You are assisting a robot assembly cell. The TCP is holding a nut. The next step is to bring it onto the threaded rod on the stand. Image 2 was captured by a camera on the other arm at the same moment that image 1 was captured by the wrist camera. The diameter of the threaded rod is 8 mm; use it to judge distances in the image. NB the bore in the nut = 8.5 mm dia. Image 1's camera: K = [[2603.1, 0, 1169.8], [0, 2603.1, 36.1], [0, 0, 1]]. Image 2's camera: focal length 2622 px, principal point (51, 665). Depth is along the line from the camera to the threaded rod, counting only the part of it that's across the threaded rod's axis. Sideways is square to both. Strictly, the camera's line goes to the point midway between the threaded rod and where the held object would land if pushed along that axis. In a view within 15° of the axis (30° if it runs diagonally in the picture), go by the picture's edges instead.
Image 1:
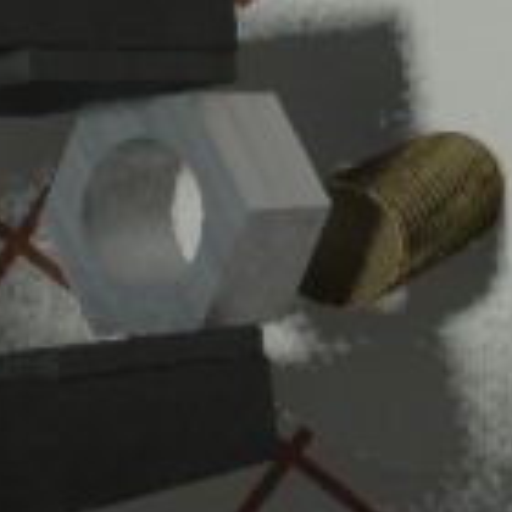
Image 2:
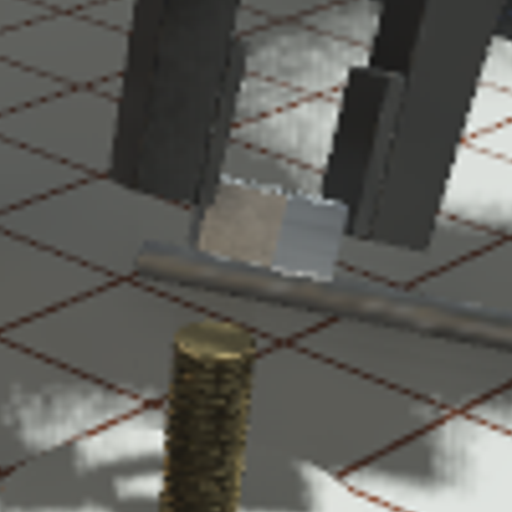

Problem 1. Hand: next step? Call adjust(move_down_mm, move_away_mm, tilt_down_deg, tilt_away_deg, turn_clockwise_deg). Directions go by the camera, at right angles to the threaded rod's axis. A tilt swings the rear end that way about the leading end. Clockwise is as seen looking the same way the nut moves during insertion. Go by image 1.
adjust(4.5, -1.7, 15, -13, 0)
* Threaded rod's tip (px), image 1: (336, 246)
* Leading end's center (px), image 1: (230, 210)
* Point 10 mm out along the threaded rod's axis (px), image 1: (264, 283)
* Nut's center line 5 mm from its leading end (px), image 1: (165, 214)
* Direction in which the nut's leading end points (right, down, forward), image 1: [0.38, 0.02, 0.92]
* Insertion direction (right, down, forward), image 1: [0.08, -0.12, 0.99]
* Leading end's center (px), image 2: (257, 262)
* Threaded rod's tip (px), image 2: (215, 337)
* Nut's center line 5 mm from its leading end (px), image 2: (270, 209)
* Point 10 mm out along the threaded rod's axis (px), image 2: (225, 236)
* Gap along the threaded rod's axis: 6 mm
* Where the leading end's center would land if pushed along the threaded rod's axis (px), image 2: (251, 325)
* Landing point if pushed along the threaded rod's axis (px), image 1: (277, 190)
